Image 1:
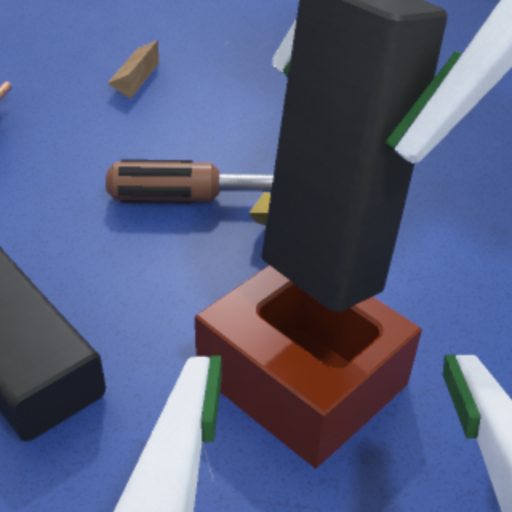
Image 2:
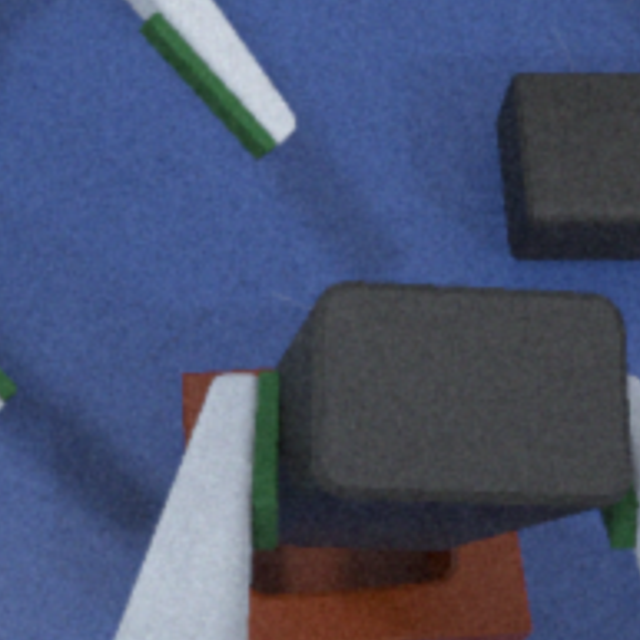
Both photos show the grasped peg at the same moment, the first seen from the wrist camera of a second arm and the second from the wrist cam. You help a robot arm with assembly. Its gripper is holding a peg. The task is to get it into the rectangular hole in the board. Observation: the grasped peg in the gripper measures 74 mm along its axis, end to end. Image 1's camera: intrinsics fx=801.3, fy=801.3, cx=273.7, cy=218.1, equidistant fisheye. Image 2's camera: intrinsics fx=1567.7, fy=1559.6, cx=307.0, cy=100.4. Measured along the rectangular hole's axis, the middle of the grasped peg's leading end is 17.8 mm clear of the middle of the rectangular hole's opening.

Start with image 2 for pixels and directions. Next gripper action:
Swing the peg's top 6.5° left and 8.4° to the far side, pivoting on its tip. Turn it 5.5° counterclockwise, as seen from its top. Shift the peg 1.1 mm to the near side. Then push it straight in.
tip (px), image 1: [321, 275]
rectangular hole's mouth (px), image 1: [319, 319]
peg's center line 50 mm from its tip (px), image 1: [356, 95]
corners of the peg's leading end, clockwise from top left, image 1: [261, 259], [309, 240], [383, 291], [335, 314]
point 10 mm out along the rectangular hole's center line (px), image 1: [322, 293]
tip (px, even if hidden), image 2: [353, 473]
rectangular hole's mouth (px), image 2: [343, 515]
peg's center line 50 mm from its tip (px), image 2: [423, 425]
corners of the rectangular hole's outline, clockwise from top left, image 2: [234, 453], [437, 438], [456, 578], [244, 595]
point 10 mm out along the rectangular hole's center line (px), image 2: [349, 496]
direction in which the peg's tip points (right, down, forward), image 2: [-0.12, 0.33, 0.94]
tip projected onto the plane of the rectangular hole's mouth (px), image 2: [342, 507]
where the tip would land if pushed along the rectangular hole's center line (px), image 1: [316, 321]
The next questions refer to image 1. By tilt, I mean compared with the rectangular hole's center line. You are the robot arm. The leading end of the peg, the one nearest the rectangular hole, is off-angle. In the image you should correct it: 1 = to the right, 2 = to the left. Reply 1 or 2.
1
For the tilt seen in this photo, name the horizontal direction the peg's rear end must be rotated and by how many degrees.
Left, 3.9°
